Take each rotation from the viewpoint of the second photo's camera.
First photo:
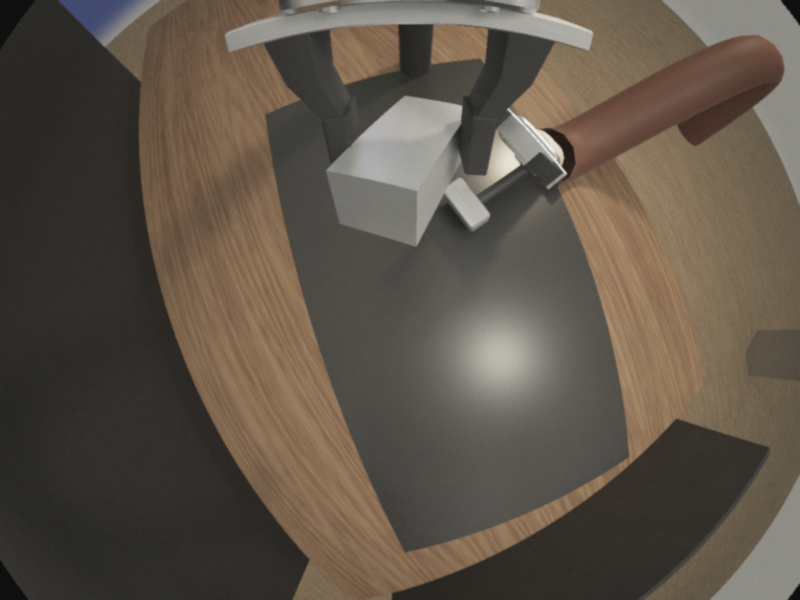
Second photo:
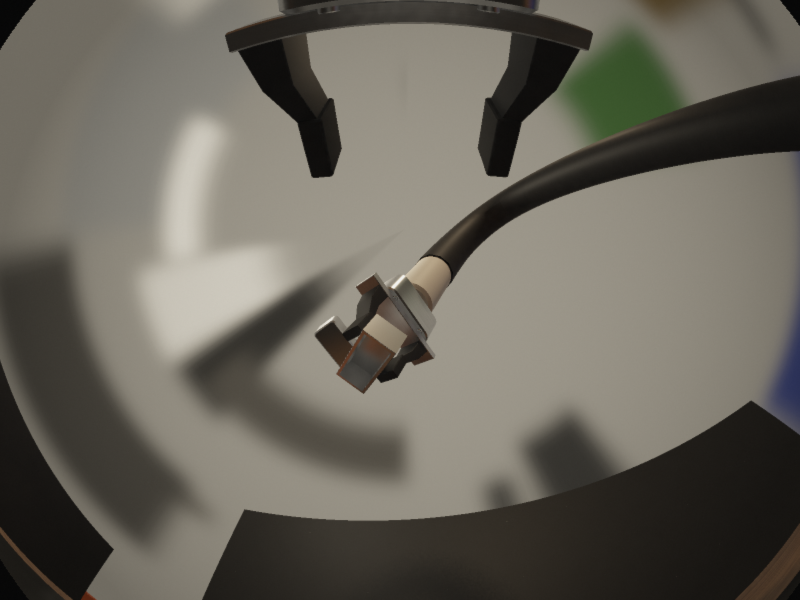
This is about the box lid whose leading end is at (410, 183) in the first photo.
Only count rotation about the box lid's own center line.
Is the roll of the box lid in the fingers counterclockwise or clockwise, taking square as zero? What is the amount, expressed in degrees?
counterclockwise, 23°
